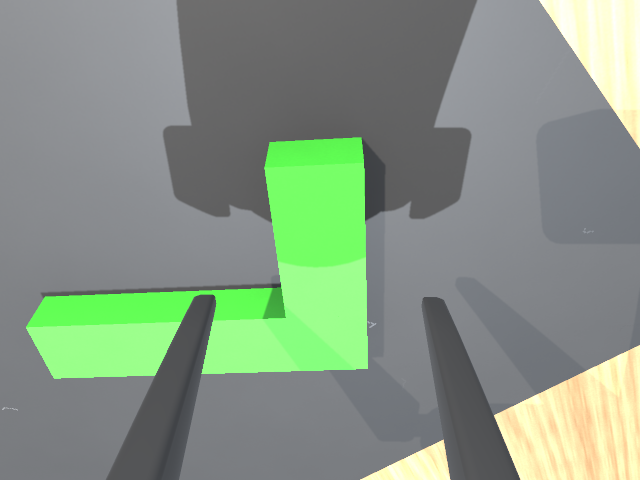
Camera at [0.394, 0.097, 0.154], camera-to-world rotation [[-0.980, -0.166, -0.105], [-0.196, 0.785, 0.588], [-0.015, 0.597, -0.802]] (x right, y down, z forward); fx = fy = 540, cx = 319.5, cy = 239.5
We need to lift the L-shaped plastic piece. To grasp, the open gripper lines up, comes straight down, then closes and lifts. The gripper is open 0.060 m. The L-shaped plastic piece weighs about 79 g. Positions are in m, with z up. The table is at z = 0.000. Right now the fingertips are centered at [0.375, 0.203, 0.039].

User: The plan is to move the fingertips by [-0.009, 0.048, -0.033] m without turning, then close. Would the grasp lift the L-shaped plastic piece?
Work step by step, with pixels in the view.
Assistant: Open fingertips: [243, 333] and [395, 335]
Their height above the table: 0.005 m
Way in: a finger hits the L-shaped plastic piece at [227, 351].
Answer: No

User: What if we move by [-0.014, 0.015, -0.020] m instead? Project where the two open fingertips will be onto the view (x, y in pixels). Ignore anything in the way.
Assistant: [262, 298] and [438, 300]
